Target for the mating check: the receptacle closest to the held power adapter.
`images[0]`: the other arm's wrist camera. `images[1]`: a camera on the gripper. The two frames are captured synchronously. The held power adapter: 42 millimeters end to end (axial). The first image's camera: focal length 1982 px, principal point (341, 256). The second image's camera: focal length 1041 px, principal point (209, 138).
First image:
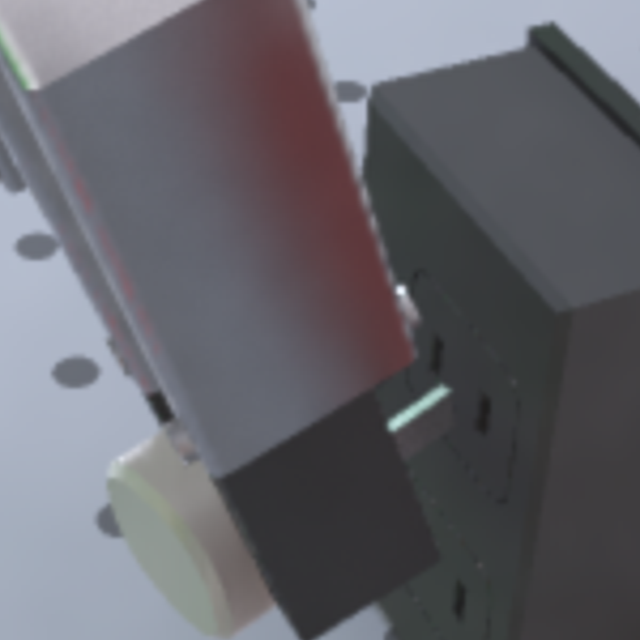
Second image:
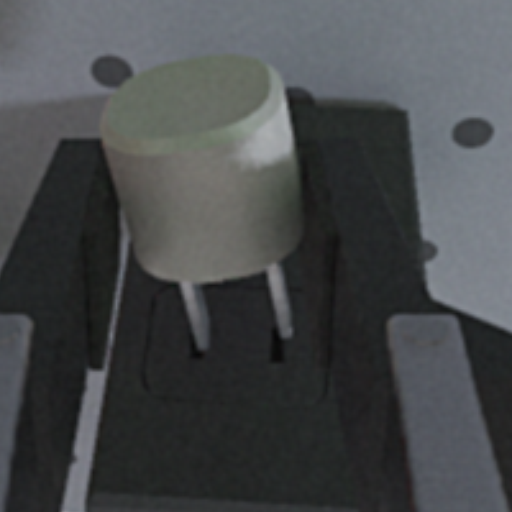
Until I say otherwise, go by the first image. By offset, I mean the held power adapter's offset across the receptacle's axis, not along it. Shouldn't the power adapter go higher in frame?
No

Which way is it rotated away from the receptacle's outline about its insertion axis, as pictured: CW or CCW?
CCW

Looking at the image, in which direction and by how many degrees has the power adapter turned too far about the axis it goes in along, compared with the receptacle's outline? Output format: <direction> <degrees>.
counterclockwise 4

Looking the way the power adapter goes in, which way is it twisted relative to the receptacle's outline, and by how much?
Counterclockwise, 4°

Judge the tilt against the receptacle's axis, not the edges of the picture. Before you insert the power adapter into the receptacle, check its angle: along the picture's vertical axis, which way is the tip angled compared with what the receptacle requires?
Up
